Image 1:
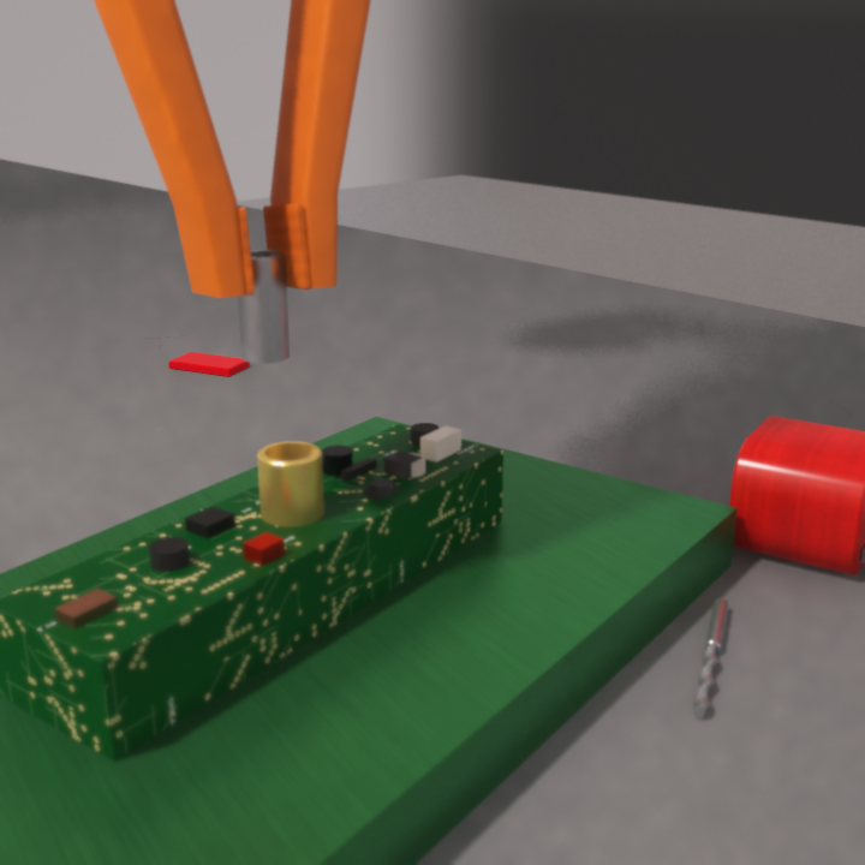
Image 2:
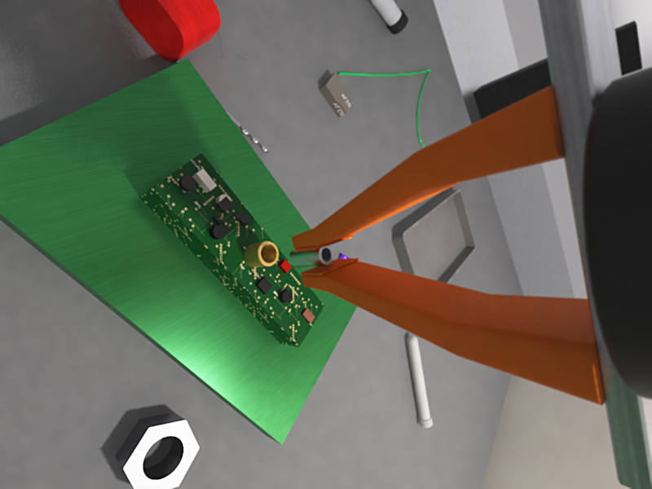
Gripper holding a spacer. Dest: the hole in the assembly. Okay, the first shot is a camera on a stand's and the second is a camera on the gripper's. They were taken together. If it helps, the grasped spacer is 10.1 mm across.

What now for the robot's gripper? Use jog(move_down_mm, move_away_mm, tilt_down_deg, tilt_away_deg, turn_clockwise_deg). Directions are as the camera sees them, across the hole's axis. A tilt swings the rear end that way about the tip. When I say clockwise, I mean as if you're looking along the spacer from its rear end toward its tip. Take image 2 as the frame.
jog(-4.2, -1.1, 0, 0, 0)

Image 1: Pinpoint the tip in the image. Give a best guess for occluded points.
[265, 356]

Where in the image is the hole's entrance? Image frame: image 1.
[289, 451]

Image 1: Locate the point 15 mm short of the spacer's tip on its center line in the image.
[262, 286]

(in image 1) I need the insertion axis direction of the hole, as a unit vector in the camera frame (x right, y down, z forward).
[0.00, 0.94, 0.35]

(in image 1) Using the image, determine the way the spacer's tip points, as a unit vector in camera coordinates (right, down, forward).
[0.00, 0.94, 0.35]

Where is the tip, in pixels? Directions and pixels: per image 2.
[296, 257]

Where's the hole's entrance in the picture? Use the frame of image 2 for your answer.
[268, 253]

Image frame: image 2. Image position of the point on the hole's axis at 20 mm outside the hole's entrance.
[291, 250]

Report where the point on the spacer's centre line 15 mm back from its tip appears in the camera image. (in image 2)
[316, 255]

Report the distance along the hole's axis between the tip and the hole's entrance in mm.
22.4 mm

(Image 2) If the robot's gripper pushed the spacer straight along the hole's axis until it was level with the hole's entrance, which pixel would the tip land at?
[271, 260]

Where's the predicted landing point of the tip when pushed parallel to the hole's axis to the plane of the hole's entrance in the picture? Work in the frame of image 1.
[271, 455]

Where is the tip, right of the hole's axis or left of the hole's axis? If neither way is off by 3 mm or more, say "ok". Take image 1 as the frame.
Left
